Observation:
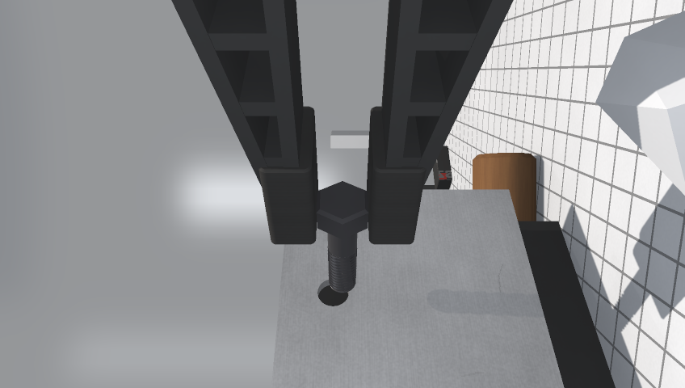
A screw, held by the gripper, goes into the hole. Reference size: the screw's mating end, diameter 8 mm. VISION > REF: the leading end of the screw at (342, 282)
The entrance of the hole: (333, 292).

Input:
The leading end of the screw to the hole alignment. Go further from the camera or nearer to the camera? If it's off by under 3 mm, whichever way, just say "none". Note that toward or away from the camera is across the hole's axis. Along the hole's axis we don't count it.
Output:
none

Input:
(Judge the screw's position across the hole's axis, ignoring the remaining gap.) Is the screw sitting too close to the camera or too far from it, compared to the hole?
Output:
Too close

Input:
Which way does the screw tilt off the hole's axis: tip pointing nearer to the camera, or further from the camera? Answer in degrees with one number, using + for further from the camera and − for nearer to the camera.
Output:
-2

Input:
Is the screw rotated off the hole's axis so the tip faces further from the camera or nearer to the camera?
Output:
Nearer

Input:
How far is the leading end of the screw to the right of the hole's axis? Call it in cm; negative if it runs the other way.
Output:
0.27

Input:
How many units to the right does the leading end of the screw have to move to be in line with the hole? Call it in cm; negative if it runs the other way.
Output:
-0.27

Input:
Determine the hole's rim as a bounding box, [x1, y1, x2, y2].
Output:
[317, 278, 348, 306]

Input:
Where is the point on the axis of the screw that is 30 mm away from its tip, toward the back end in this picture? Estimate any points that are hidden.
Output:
(342, 213)

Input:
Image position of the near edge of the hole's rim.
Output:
(333, 306)

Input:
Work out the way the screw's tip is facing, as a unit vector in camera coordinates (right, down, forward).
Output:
[0.00, 0.69, 0.72]

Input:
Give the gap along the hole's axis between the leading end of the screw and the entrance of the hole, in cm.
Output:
0.72 cm

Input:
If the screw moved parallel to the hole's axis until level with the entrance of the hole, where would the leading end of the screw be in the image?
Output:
(342, 295)

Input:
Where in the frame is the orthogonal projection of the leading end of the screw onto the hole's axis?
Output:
(332, 279)
